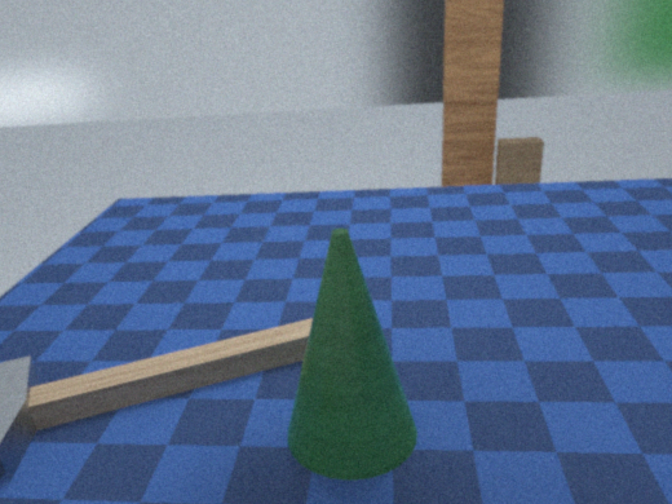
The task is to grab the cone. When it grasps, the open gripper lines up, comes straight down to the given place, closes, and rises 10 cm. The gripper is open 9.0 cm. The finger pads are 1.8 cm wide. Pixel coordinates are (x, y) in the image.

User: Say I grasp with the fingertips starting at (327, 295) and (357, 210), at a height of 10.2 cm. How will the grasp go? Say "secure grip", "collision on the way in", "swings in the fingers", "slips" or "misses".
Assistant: secure grip
